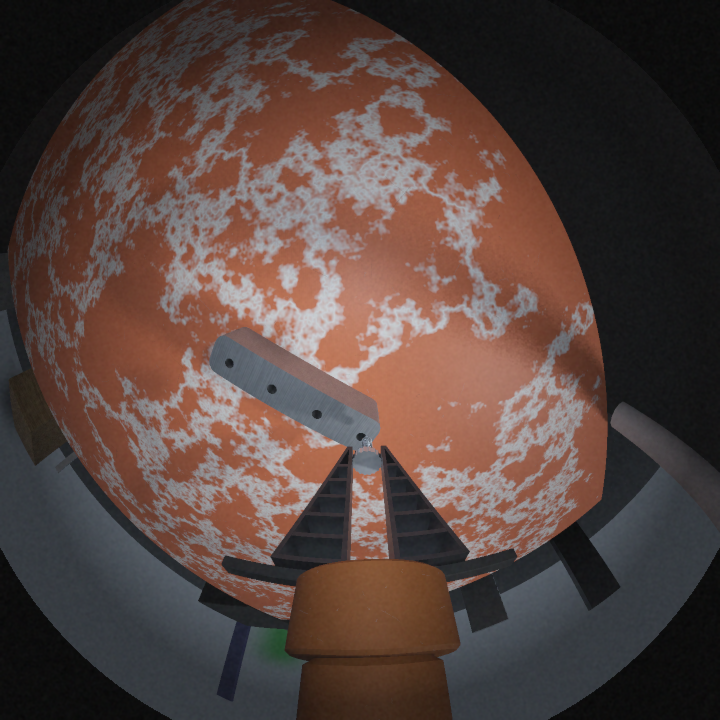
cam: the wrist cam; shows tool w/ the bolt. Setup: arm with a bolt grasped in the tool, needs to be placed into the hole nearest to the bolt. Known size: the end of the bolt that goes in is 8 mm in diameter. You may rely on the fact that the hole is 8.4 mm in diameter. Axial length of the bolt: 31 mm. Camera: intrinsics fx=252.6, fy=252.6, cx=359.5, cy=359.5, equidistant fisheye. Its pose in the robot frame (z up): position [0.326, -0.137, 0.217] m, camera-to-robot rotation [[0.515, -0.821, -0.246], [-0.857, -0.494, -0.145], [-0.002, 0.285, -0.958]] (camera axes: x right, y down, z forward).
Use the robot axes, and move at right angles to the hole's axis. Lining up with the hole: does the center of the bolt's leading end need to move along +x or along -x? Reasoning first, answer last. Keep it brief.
Move right ≈ -4.3 mm, along [0.53, -0.85, 0.00]
Move to the far side ≈ 9.2 mm, along [-0.85, -0.53, 0.00]
x: -4.3 × 0.53 + 9.2 × -0.85 = -10.1 mm
Final answer: -x

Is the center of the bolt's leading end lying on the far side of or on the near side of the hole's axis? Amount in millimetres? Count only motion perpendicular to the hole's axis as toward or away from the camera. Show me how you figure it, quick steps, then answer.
Tip at (366, 440), hole at (361, 437)
Gap along the axis ≈ 18.8 mm
Pushed straight in, it lands at (366, 427)
Its miss has a component of 9.3 px to the near side
Scale that way ≈ 1.01 px/mm
Offset = 9.3 / 1.01 = 9.2 mm
Final answer: near side, 9.2 mm

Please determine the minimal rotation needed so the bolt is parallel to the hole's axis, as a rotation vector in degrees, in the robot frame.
[4, -5, 0]

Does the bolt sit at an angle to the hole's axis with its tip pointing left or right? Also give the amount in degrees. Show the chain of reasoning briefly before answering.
Tip at (366, 440)
30 mm back along its center line: (366, 462)
If it were straight, that would be at (367, 466)
The difference has a component of 0.7 px left
At about 1.56 px/mm, that's 0.7 / 1.56 = 0.4 mm
Its rear end leans asin(0.4 / 30) = 1° that way, so its tip points right
Final answer: right, 1°

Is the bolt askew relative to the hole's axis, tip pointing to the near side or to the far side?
far side

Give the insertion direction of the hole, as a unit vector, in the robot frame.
[0.00, 0.00, -1.00]

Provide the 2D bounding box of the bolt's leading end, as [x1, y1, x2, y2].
[361, 436, 371, 445]

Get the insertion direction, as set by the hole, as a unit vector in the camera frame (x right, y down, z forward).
[0.00, -0.29, 0.96]

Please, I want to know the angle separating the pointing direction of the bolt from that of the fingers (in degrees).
7°
